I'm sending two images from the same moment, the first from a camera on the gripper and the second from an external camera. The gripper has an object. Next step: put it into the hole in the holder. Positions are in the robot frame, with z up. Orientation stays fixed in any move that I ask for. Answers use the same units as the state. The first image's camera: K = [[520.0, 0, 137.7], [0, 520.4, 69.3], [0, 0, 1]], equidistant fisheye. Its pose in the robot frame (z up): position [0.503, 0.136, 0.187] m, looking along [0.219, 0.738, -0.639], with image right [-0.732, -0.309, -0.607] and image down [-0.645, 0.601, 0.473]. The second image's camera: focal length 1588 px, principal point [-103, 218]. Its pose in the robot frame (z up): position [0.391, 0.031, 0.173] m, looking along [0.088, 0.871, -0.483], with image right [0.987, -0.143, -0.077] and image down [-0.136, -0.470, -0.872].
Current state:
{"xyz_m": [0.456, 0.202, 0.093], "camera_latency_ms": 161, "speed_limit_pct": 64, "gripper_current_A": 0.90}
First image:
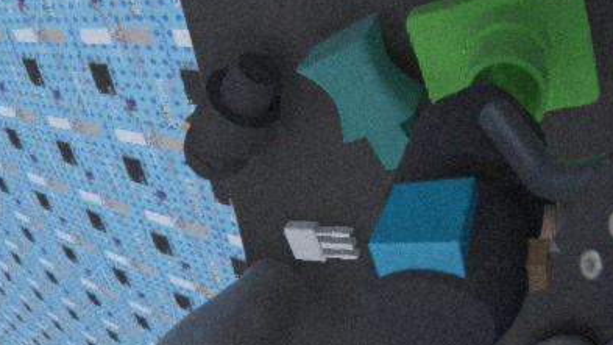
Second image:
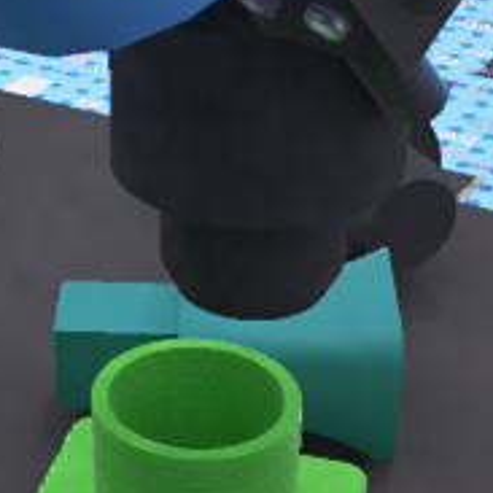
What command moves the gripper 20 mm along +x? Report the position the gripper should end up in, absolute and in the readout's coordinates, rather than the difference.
[0.476, 0.202, 0.093]
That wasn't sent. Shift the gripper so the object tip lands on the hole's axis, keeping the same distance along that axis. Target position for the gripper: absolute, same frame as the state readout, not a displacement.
[0.449, 0.202, 0.093]
